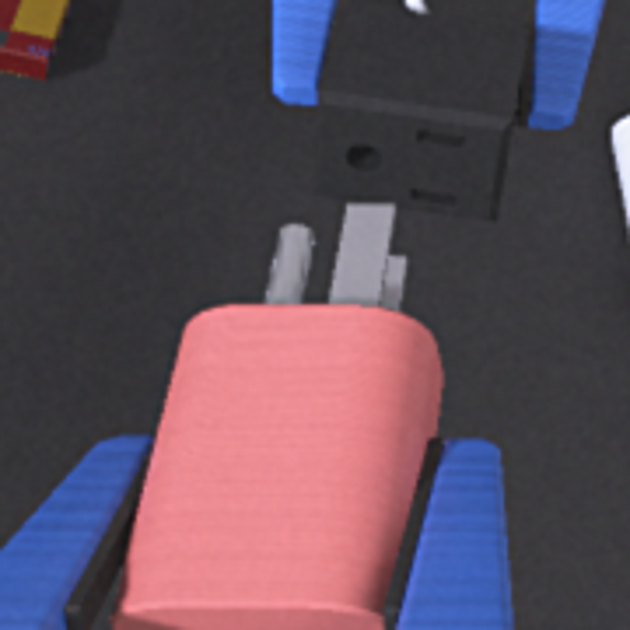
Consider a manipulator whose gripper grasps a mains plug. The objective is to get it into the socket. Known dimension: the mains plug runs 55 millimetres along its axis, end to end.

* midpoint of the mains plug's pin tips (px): [341, 231]
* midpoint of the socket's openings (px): [403, 163]
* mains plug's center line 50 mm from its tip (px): [271, 601]
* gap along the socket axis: 19 mm
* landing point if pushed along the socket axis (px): [368, 133]
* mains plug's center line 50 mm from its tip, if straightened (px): [247, 567]

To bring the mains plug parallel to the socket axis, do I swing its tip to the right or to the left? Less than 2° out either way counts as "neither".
right

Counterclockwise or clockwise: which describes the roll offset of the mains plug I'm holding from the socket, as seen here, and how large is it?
Counterclockwise, 10°.

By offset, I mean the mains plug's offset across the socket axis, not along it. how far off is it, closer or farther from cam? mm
closer, 5 mm

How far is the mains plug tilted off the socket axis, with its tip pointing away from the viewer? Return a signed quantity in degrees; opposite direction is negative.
-9

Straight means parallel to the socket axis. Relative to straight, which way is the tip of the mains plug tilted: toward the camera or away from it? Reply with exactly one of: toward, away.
toward
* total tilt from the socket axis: 10°
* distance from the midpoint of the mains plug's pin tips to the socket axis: 8 mm
